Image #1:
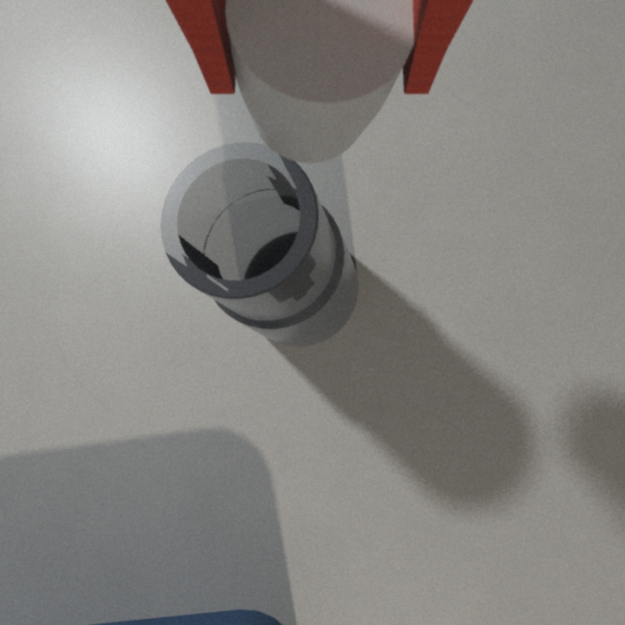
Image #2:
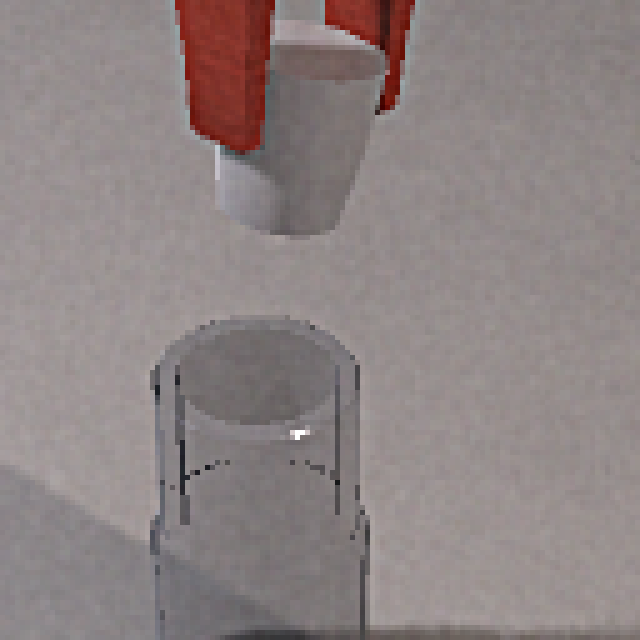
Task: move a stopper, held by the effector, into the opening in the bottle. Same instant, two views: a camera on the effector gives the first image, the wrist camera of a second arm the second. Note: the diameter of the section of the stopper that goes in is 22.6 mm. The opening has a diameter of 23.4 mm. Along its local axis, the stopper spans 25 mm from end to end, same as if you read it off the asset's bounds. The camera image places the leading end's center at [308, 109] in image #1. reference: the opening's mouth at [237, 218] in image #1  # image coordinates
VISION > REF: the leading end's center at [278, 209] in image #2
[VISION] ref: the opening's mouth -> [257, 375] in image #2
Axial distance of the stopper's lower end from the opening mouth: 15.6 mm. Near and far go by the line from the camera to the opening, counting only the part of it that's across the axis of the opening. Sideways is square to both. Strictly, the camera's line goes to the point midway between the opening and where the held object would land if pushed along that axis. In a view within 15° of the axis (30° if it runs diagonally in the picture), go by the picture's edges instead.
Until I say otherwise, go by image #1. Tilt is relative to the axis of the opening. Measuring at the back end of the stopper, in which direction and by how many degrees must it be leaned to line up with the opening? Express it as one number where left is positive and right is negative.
+11.7°
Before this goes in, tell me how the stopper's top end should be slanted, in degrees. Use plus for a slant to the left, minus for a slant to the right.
+11.7°
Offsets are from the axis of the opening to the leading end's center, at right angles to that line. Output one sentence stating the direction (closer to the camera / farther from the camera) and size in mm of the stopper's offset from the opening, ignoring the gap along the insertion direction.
The stopper is 3.5 mm farther from the camera.
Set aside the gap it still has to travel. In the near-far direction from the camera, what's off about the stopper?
It's too far from the camera.
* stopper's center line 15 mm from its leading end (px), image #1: [315, 58]
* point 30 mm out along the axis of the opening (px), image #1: [181, 154]
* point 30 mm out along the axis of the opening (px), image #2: [253, 200]
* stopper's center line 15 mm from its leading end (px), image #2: [294, 116]
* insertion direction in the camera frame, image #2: [-0.02, 0.81, 0.58]
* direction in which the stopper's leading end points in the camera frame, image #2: [-0.18, 0.88, 0.43]
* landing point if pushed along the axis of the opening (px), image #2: [279, 295]
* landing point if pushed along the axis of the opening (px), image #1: [321, 147]
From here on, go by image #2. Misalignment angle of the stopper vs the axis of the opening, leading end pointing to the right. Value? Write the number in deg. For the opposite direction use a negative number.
-9.9
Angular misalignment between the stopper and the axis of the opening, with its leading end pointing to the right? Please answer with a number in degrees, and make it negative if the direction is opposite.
-9.9
